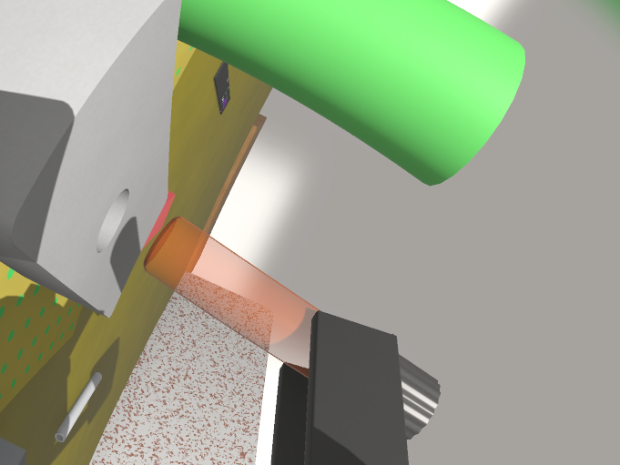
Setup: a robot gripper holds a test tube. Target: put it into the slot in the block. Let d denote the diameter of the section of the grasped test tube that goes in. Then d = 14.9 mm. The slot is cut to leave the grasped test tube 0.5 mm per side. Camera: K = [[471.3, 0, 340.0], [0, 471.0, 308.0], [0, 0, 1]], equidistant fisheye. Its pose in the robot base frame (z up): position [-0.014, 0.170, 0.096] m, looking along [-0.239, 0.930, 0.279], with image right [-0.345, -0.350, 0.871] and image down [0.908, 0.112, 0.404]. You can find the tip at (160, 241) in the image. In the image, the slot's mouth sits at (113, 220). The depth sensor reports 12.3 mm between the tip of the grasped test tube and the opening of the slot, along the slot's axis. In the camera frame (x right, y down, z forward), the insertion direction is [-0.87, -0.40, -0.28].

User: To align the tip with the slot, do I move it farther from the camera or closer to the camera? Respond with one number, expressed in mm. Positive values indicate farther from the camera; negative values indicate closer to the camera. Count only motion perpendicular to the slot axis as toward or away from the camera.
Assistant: 0
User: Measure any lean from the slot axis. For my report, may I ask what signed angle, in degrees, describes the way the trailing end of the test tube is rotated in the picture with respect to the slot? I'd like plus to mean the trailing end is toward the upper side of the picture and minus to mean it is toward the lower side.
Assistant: -9°
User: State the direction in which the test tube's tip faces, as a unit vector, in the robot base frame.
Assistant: [-0.17, 0.01, -0.99]
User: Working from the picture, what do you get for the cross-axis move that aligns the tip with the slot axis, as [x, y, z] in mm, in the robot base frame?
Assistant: [0.2, 0.1, 0.0]
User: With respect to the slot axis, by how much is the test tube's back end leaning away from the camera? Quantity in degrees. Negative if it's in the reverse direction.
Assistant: -3
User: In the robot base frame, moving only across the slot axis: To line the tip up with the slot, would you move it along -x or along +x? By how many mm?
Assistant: 0 mm
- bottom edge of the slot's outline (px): (98, 253)
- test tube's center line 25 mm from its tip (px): (249, 302)
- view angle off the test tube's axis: 80°
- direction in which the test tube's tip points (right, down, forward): [-0.81, -0.55, -0.22]
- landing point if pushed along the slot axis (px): (113, 219)
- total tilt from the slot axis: 10°
